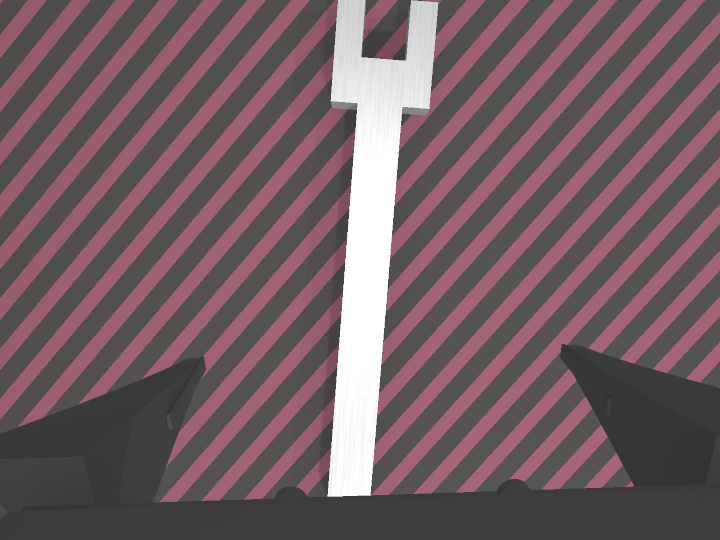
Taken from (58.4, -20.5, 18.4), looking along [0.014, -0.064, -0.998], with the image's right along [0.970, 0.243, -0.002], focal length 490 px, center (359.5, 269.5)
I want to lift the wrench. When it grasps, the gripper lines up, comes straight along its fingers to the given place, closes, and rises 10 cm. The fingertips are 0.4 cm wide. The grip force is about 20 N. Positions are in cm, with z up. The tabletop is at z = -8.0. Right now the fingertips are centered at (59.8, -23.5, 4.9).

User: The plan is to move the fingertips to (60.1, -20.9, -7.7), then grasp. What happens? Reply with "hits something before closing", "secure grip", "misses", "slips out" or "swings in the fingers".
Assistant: secure grip

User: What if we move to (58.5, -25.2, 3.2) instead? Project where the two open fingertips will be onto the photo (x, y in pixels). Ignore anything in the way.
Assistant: (170, 390) and (483, 380)

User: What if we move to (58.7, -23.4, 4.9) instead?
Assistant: (169, 348) and (525, 336)

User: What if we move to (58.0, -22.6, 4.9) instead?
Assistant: (148, 315) and (505, 302)

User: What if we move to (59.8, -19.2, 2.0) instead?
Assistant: (262, 215) and (560, 205)

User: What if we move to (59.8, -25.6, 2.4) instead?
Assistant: (215, 402) and (513, 392)

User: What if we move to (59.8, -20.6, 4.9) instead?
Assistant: (228, 261) and (589, 249)

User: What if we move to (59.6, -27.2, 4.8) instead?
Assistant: (170, 482) and (516, 470)

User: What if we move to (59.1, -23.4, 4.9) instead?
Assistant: (182, 353) and (538, 341)
